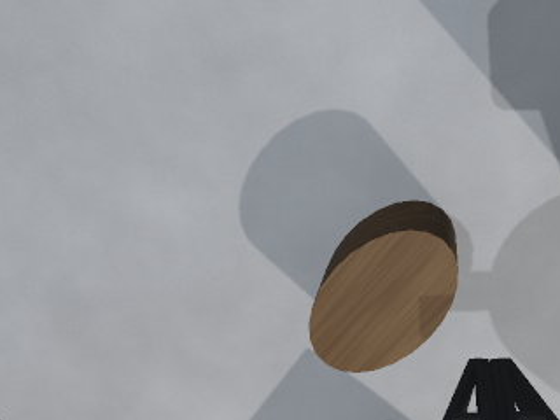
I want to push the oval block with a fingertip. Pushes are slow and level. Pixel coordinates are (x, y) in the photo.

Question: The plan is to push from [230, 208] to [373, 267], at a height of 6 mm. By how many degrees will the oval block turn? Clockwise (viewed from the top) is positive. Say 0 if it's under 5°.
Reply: 0
